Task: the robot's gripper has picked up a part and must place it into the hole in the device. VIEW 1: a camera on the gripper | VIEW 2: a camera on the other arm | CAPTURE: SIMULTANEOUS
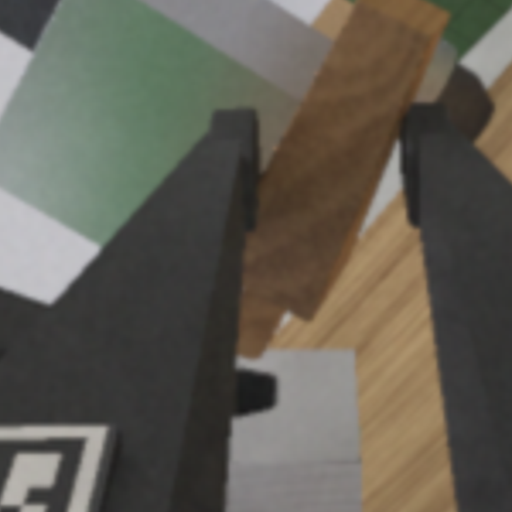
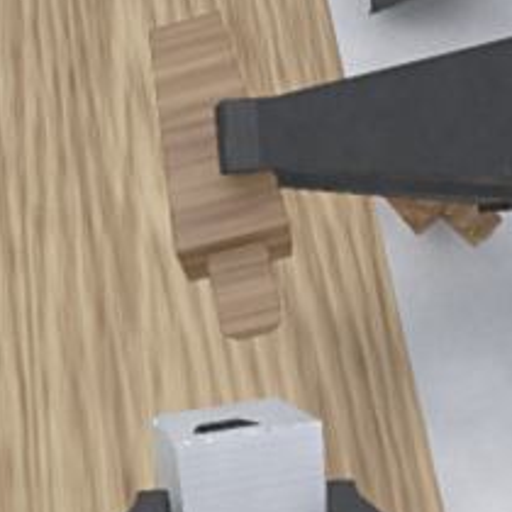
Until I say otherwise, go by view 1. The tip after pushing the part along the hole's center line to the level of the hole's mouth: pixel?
x=252, y=423
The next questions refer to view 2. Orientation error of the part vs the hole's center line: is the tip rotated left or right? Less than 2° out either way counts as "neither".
right
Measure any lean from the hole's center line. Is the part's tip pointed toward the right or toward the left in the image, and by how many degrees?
Toward the right, 7°
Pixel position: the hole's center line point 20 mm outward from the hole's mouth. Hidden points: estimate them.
x=214, y=340
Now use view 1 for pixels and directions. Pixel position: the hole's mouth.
x=254, y=391
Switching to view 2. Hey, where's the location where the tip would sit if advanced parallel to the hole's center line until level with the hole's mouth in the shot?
x=261, y=419
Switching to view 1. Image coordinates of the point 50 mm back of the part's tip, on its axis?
x=347, y=128
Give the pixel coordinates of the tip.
x=246, y=341
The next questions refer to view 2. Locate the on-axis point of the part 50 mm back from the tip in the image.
x=209, y=132
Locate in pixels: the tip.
x=254, y=332
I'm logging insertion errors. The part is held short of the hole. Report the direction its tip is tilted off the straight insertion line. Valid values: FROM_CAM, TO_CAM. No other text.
TO_CAM
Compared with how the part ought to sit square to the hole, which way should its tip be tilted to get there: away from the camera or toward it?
Away from the camera
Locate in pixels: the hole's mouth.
x=223, y=425
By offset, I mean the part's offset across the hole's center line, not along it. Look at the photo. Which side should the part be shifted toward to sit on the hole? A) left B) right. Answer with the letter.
A
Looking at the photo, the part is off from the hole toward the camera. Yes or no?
No
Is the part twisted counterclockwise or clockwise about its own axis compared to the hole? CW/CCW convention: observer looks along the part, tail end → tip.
clockwise
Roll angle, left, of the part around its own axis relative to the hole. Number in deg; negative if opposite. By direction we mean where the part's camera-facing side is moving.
18
